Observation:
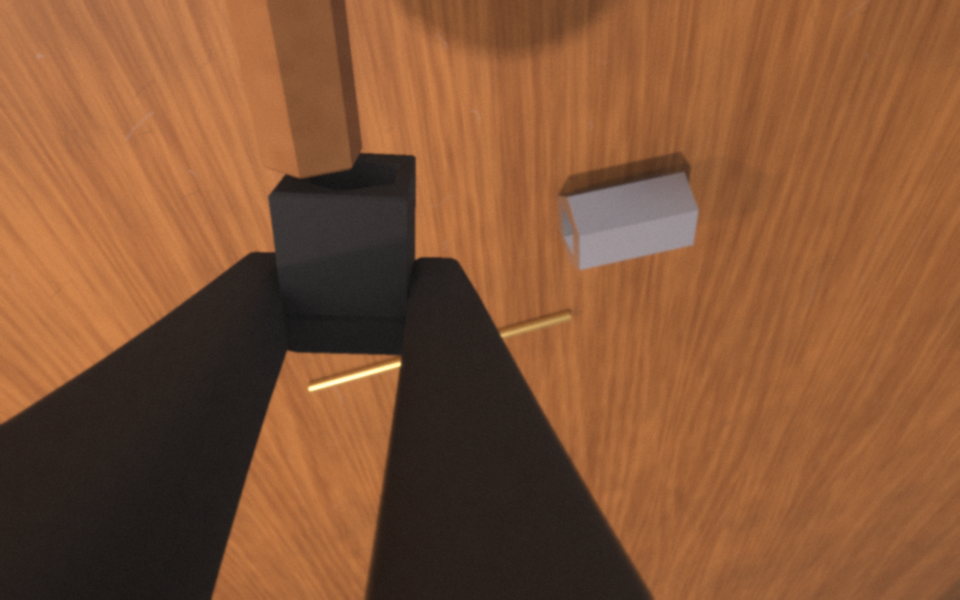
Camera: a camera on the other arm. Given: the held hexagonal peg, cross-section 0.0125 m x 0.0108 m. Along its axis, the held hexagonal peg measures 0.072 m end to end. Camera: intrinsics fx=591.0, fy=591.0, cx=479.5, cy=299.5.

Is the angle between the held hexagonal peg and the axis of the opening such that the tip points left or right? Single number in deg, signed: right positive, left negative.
4

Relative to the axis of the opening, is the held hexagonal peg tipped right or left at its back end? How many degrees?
4° left

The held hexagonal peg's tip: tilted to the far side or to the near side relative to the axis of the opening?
far side

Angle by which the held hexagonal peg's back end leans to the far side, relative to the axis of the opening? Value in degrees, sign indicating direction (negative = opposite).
-5

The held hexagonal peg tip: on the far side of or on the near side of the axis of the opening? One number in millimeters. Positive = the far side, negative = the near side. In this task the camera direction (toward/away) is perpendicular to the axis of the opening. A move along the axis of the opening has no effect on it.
-4

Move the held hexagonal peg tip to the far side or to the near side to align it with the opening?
far side

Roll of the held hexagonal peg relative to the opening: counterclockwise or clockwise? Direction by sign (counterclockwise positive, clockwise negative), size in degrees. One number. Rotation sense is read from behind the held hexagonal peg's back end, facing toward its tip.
-4

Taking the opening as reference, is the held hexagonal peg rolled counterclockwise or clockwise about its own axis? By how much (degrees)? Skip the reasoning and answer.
4° clockwise
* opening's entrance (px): [349, 171]
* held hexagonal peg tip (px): [314, 159]
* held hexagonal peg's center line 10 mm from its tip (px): [300, 75]
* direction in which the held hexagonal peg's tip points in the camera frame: [0.00, 0.81, 0.58]
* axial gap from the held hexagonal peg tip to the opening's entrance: 3 mm
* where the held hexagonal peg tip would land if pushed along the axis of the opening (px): [316, 182]
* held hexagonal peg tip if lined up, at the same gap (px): [348, 149]
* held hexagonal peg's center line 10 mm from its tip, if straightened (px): [307, 74]
